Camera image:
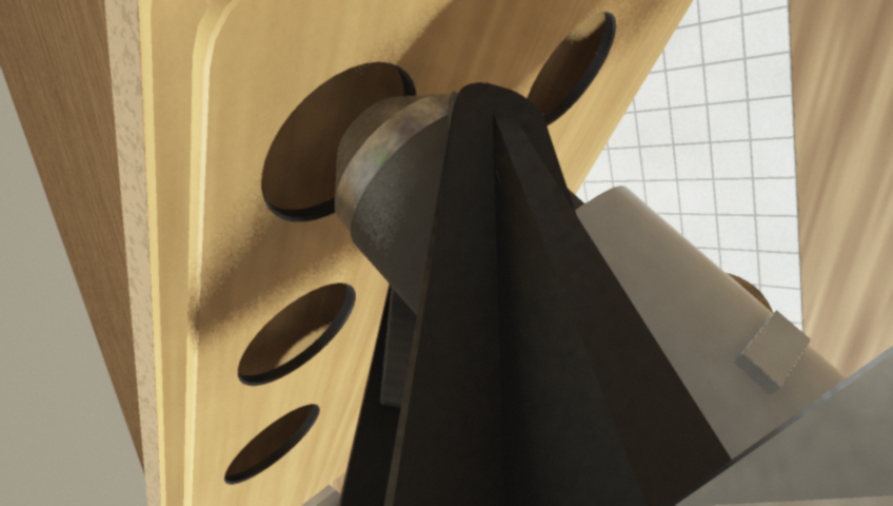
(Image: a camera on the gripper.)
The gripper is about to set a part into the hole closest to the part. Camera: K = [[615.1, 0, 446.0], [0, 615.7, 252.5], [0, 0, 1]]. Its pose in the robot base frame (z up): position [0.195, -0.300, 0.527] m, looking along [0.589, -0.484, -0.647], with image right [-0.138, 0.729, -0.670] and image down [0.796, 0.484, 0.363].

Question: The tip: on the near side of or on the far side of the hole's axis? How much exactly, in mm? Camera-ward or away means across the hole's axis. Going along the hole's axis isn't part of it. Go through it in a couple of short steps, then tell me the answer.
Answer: Tip at (374, 135), hole at (344, 147)
Gap along the axis ≈ 0.9 mm
Pushed straight in, it lands at (371, 132)
Its miss has a component of 9.2 px to the far side
Scale that way ≈ 3.66 px/mm
Offset = 9.2 / 3.66 = 2.5 mm
Answer: 2.5 mm to the far side
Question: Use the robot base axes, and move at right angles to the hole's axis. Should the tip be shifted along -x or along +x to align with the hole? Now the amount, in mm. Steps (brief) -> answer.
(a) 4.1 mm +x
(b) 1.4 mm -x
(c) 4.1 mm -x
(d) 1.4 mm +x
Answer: Move toward the bottom of the picture ≈ 4.4 mm, along [0.70, -0.16, 0.70]
Move to the far side ≈ -2.5 mm, along [0.68, -0.16, -0.71]
x: 4.4 × 0.7 + -2.5 × 0.68 = 1.4 mm
Answer: d
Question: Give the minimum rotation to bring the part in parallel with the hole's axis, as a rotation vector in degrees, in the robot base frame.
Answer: [0, 0, 3]
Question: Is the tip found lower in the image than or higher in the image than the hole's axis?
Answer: Higher
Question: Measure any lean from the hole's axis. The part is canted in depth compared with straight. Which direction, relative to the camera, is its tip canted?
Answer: Toward the camera
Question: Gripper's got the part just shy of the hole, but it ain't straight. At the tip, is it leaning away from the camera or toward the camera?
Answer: Toward
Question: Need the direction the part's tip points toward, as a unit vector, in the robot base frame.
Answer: [-0.27, -0.96, 0.00]
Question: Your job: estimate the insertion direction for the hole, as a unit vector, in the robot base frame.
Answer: [-0.23, -0.97, 0.00]
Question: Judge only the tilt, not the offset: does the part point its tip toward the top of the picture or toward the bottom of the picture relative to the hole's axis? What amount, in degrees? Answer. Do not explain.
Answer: 2 degrees up
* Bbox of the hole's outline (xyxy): [264, 65, 414, 219]
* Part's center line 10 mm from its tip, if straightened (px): (418, 175)
